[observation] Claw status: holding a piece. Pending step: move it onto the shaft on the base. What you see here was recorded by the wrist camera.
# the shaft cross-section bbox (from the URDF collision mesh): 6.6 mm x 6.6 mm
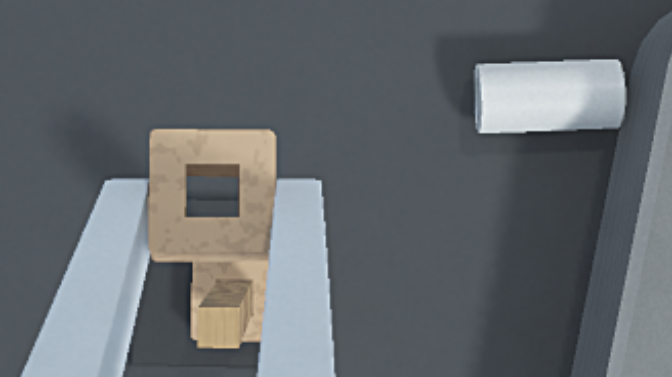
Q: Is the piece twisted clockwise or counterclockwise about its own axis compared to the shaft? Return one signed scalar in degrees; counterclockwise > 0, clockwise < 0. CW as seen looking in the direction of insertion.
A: +1
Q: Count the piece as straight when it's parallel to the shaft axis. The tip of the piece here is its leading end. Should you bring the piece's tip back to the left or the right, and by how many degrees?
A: The right, 5°
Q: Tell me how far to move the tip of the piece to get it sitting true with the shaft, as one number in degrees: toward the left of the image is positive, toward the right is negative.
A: -5°
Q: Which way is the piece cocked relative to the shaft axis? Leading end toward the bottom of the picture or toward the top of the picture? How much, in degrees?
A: down, 15 degrees
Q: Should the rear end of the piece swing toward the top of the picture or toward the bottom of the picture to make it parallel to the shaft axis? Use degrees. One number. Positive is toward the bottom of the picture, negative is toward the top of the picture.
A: +15
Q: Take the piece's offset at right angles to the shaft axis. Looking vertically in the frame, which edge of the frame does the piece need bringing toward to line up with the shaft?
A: The bottom edge
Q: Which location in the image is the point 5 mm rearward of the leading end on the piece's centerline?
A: (212, 194)
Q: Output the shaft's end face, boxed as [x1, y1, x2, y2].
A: [197, 306, 239, 348]
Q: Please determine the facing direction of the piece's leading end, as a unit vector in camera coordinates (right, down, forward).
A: [-0.10, 0.22, 0.97]
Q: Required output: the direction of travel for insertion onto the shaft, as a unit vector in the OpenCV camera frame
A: [-0.02, -0.05, 1.00]
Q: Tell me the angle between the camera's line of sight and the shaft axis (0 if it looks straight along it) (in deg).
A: 10 degrees
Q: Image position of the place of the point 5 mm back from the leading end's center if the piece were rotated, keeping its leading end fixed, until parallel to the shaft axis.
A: (209, 204)
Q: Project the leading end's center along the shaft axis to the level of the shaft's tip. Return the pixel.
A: (231, 190)
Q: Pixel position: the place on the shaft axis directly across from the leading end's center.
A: (197, 365)
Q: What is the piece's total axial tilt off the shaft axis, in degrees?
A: 16 degrees
